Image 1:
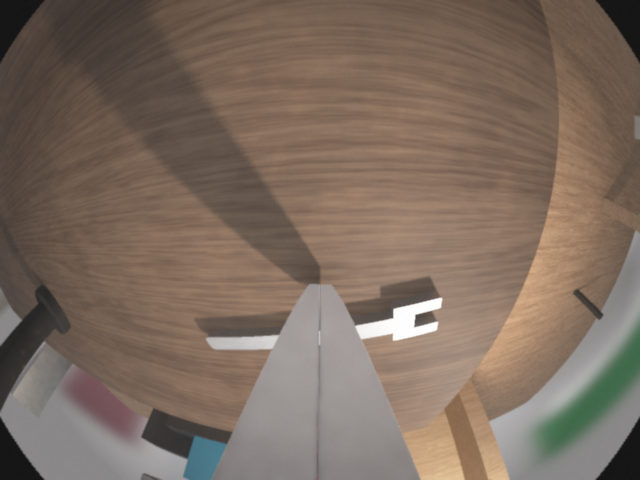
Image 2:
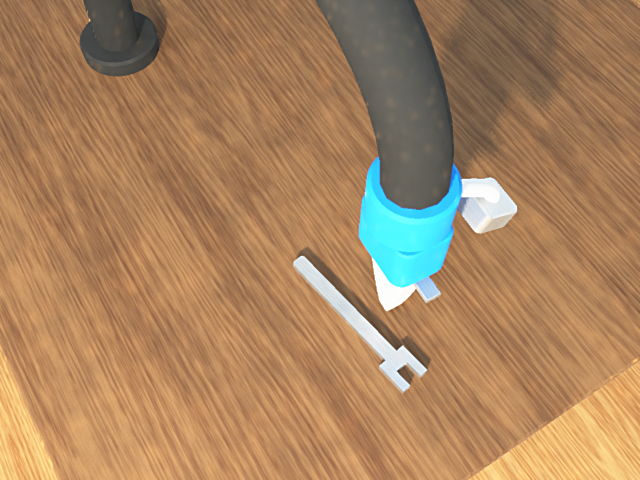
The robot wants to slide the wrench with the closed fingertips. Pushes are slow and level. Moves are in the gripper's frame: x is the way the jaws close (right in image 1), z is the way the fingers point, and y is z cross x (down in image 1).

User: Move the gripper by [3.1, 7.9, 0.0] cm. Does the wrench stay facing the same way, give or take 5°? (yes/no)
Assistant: no
